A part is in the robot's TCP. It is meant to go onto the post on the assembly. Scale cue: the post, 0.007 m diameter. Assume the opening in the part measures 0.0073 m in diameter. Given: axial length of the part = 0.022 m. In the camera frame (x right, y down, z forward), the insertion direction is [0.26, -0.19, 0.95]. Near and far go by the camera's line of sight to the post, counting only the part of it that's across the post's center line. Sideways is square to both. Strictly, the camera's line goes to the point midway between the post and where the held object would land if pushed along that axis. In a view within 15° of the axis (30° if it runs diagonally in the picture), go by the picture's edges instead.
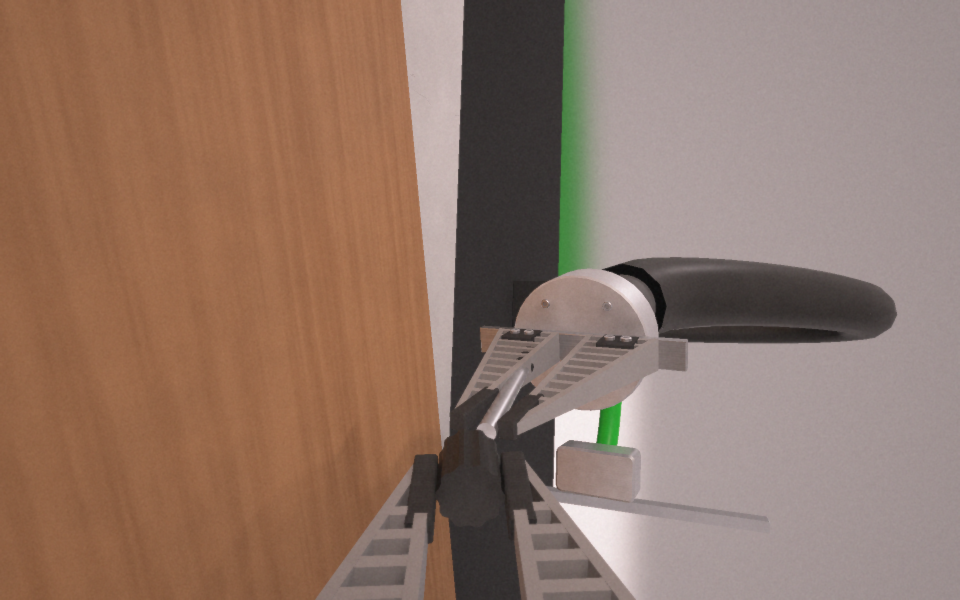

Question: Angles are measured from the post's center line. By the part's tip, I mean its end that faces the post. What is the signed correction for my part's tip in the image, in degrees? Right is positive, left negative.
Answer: 14°

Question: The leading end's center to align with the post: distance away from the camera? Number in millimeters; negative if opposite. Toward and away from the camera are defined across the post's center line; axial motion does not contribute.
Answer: 2.3

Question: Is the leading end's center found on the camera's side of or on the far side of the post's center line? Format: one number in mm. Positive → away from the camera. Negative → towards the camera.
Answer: -2.3

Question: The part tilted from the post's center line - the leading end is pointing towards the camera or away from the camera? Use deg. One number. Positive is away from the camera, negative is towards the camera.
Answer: 9

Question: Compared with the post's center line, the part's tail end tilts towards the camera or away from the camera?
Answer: towards
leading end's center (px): [469, 456]
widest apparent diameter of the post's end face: 20 px
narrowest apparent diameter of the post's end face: 18 px
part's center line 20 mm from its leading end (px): [470, 492]
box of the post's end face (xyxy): [476, 422, 496, 441]
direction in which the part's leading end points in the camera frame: [-0.03, -0.18, 0.98]

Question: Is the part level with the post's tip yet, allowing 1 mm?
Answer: no
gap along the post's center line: 21.8 mm
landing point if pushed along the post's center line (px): [486, 426]
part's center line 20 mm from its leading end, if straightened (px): [448, 492]
